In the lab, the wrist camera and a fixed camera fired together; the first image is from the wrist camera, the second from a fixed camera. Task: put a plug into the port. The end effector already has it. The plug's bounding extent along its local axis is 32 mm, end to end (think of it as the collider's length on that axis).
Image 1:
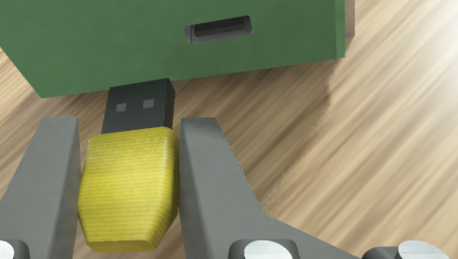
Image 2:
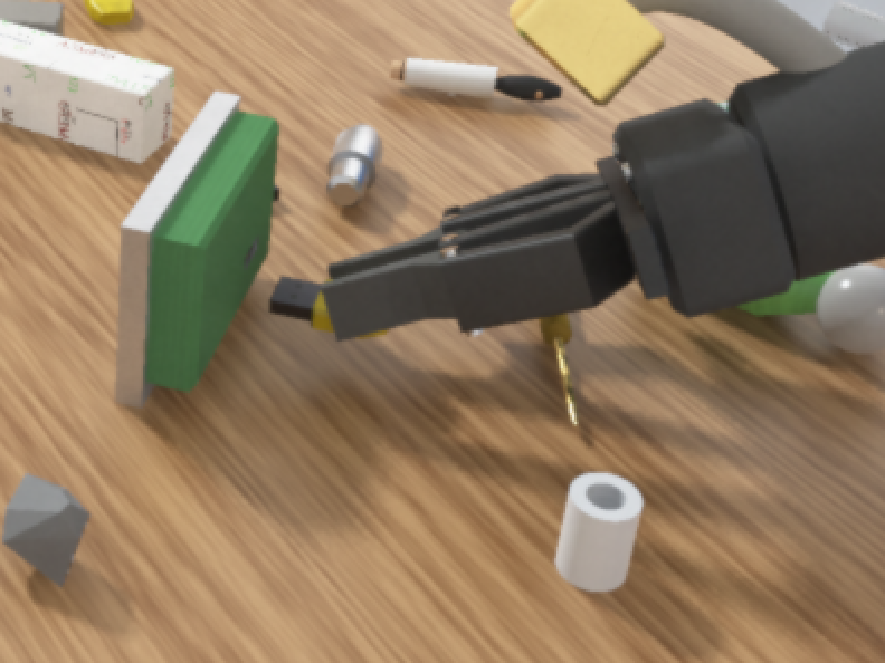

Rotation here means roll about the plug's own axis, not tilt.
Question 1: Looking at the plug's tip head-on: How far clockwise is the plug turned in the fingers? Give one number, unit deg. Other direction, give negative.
21.4
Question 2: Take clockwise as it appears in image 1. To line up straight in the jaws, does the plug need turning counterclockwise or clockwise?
Clockwise
